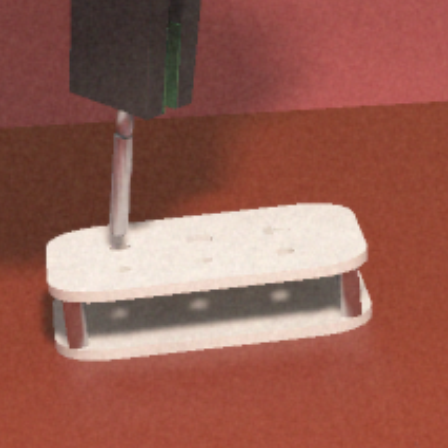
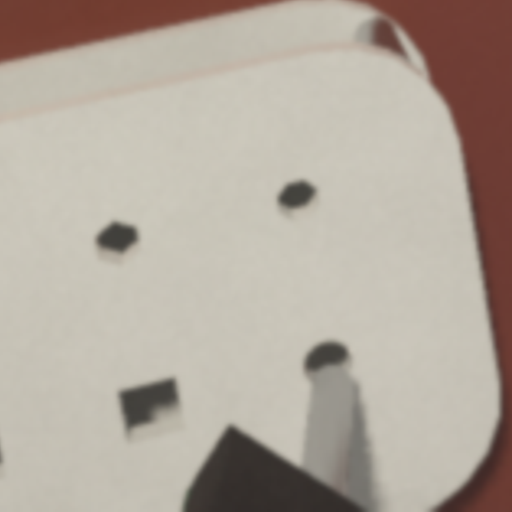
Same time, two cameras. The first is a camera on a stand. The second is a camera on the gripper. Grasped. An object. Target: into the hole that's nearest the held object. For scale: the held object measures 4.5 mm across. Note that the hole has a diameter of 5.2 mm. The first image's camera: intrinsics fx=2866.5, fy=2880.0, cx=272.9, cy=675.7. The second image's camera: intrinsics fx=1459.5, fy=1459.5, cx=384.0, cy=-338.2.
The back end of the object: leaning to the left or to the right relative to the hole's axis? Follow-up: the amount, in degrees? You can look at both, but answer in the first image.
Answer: 9° right

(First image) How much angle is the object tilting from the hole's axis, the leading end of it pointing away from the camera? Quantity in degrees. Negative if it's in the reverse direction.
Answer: 8

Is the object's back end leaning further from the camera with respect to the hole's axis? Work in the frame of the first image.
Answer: no
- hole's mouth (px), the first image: (119, 247)
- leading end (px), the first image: (118, 233)
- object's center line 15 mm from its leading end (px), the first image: (121, 173)
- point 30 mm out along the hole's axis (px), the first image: (105, 122)
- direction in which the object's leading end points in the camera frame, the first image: [-0.08, 0.85, 0.53]
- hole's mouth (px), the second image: (328, 365)
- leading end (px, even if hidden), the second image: (332, 384)
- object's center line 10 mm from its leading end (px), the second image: (327, 436)
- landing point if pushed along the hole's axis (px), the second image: (328, 365)
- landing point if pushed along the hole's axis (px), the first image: (119, 247)
